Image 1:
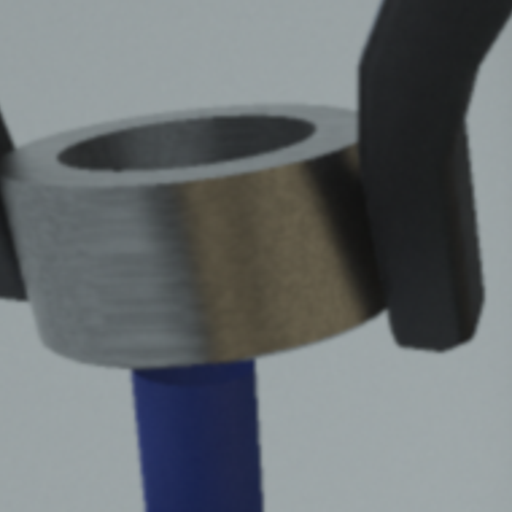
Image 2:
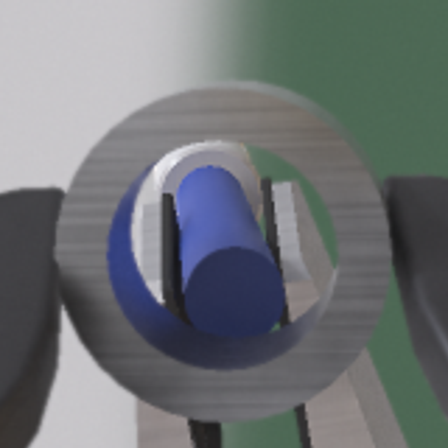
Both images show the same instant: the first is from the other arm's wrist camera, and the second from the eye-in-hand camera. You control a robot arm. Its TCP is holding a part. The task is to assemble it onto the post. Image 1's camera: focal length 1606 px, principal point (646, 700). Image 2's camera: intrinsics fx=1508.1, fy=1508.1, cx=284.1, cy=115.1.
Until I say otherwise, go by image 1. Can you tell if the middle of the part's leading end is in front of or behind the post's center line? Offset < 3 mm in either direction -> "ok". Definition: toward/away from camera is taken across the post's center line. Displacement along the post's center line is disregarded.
behind
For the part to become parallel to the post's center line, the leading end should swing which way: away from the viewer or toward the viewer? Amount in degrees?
4 degrees away
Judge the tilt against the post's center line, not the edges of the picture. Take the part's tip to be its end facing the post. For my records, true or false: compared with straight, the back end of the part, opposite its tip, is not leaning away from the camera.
False
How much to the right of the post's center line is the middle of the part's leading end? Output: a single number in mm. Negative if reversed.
2.3
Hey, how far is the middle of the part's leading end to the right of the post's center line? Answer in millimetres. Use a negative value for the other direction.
2.3
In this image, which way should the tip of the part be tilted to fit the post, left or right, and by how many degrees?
Left, 7 degrees
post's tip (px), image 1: (193, 363)
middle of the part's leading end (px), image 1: (222, 310)
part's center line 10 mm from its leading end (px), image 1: (194, 170)
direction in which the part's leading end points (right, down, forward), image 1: [0.06, 0.86, 0.51]
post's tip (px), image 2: (234, 296)
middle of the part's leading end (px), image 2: (236, 233)
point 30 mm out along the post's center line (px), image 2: (257, 386)
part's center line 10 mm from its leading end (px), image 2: (224, 252)
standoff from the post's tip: 1.9 mm
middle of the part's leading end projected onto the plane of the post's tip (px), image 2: (235, 229)
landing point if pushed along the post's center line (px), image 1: (224, 336)
